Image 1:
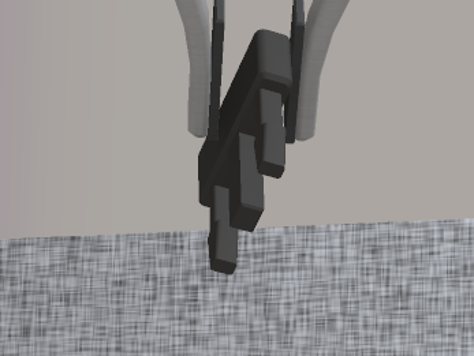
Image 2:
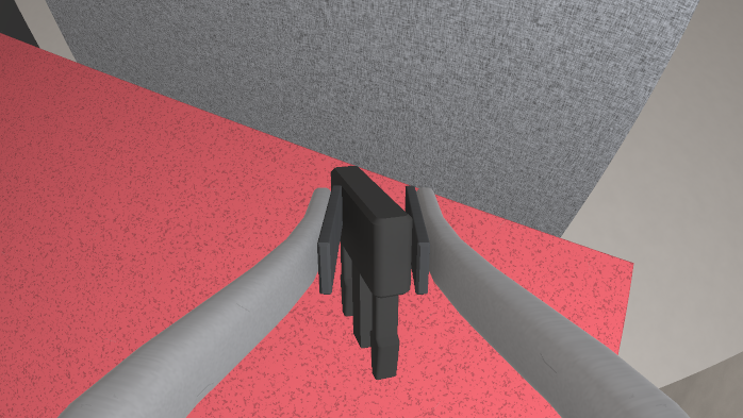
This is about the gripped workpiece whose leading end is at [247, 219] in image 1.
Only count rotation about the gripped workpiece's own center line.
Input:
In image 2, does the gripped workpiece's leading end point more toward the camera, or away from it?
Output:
Away

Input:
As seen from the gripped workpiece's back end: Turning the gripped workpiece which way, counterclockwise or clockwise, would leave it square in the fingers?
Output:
Clockwise

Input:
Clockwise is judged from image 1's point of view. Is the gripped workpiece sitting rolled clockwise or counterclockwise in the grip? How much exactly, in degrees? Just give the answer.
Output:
17 deg clockwise
